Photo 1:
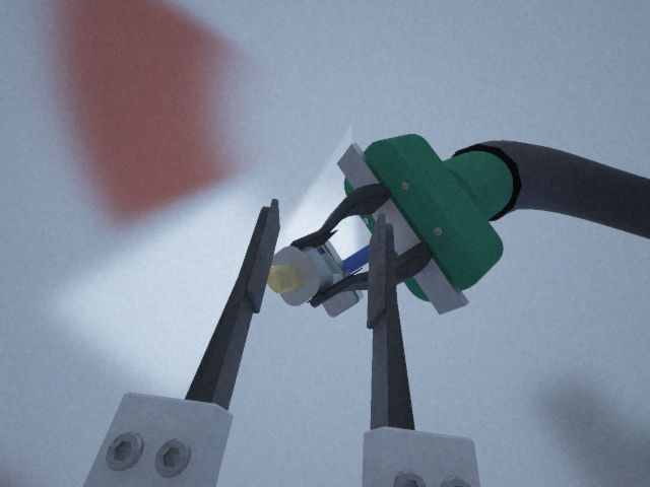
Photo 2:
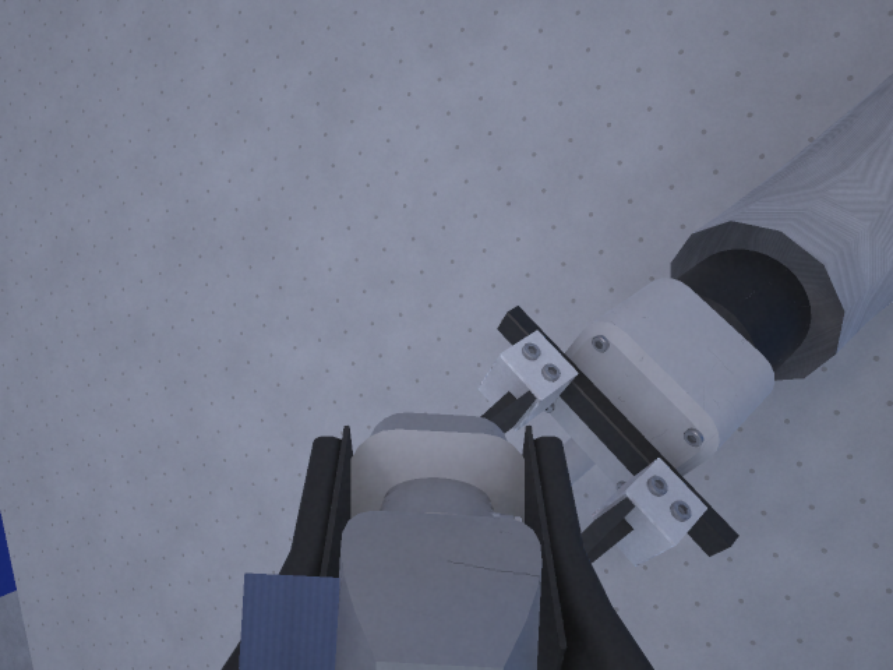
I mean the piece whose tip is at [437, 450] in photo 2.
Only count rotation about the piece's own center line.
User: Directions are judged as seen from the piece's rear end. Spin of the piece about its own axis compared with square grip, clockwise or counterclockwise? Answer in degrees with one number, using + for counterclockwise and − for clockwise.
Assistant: -3

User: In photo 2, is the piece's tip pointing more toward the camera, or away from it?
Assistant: away
